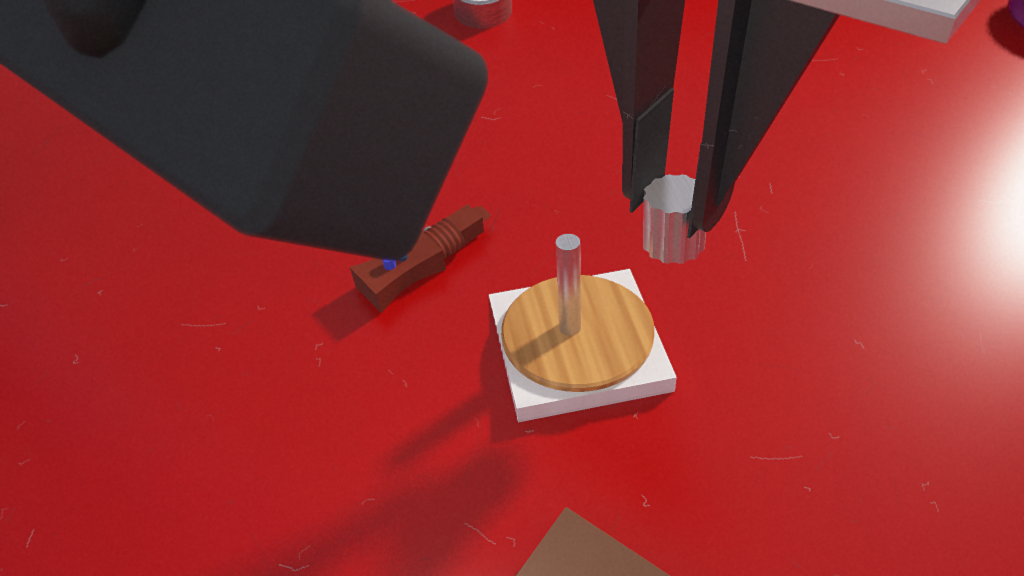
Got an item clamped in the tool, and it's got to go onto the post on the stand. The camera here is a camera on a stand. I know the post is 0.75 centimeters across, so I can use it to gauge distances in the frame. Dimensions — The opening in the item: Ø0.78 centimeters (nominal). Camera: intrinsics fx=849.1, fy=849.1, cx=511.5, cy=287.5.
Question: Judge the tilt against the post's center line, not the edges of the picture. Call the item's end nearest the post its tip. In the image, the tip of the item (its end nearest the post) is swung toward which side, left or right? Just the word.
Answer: right
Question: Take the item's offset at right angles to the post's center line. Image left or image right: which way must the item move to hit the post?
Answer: Image left
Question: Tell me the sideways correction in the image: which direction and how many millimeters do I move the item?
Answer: Left, 32.0 mm
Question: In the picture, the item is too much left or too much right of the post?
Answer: Too much right
